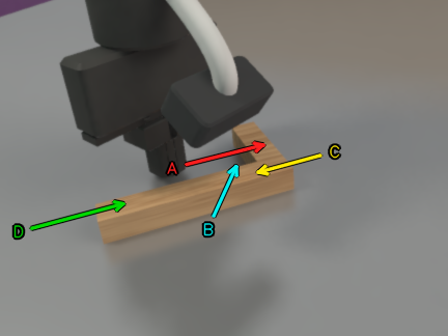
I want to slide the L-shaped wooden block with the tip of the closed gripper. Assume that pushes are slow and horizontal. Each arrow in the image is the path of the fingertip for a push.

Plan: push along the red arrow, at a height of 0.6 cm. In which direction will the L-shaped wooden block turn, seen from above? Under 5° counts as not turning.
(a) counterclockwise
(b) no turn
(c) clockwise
c
